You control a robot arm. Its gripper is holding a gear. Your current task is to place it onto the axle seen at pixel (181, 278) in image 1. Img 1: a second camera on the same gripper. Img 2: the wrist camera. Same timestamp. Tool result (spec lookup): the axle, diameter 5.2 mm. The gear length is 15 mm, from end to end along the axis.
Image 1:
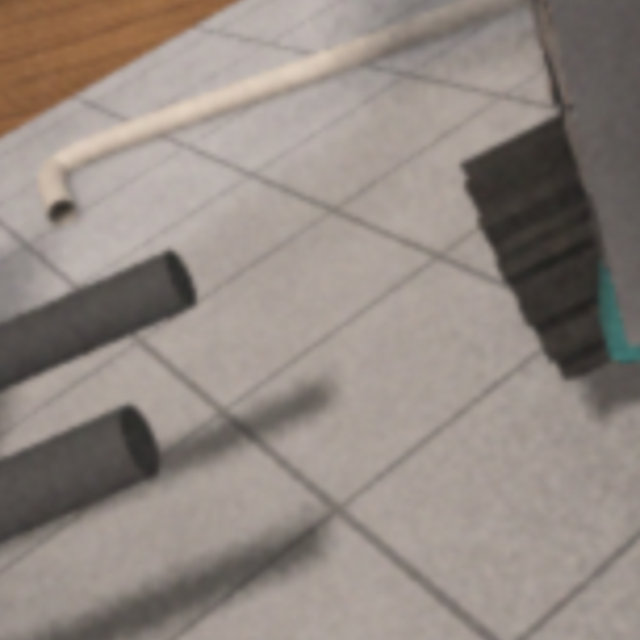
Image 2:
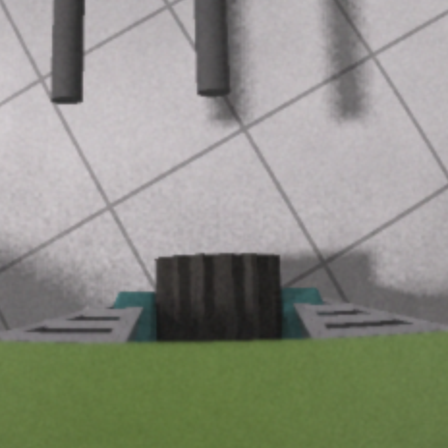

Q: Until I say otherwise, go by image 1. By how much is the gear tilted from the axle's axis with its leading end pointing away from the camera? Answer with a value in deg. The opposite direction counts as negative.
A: 1.6
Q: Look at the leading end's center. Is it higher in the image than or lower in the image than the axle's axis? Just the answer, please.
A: lower
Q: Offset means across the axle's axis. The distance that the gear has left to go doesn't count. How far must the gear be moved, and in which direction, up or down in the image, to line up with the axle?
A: 10.5 mm up
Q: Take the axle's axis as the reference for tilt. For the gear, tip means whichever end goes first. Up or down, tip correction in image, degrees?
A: Up 2.9°
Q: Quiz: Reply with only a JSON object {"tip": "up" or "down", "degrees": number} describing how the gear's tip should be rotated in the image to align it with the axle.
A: {"tip": "up", "degrees": 2.9}
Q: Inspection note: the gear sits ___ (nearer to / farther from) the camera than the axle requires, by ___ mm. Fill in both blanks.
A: Farther from, 4.1 mm
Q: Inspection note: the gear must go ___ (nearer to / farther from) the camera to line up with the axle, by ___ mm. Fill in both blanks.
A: Nearer to, 4.1 mm
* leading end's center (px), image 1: (517, 270)
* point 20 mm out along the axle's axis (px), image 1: (405, 181)
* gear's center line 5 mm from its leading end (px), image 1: (570, 244)
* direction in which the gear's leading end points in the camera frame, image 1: [-0.89, 0.45, 0.04]
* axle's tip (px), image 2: (213, 93)
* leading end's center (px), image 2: (217, 257)
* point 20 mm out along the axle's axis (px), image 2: (218, 222)
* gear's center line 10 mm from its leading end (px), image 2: (218, 318)
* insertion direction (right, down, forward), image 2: [-0.03, -0.99, 0.15]
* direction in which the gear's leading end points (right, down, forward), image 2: [-0.02, -0.98, 0.21]
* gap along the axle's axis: 25.1 mm
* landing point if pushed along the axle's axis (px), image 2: (212, 110)
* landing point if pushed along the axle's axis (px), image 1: (245, 388)
